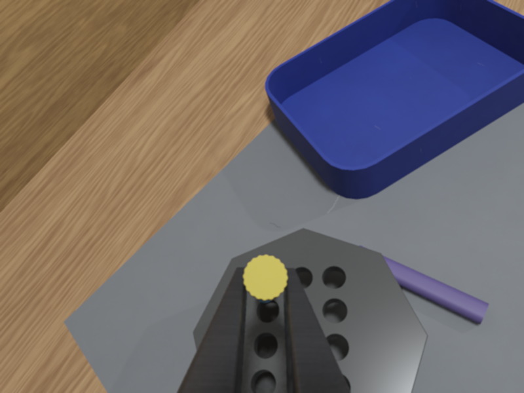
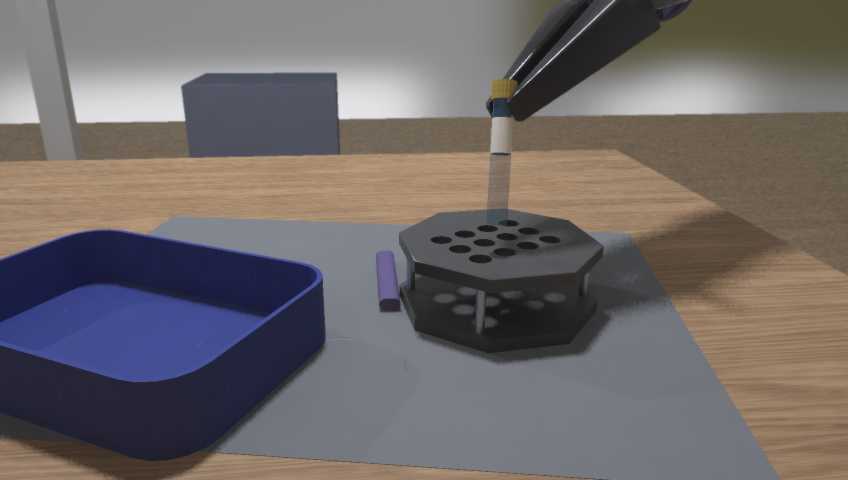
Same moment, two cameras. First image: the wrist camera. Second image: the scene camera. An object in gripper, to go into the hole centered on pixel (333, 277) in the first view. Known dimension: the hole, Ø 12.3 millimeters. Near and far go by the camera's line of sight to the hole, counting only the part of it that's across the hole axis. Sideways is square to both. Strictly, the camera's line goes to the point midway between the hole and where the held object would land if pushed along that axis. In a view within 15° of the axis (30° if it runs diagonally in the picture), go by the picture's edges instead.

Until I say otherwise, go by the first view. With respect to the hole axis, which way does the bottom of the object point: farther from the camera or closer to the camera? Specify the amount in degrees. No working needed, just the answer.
20 deg farther
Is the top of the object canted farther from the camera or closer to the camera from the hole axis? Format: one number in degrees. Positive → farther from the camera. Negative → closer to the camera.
-20
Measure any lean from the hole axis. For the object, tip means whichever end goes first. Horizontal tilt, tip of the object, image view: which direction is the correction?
Right
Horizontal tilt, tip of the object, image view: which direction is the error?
Left
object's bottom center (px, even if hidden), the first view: x=265, y=291
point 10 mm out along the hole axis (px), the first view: x=331, y=270
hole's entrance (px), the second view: x=441, y=239
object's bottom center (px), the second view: x=496, y=224
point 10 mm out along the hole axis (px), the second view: x=441, y=223
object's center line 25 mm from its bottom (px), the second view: x=499, y=177
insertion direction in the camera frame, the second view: [-0.01, 0.94, 0.34]
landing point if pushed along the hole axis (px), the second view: x=495, y=252
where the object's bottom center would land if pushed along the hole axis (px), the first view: x=272, y=301
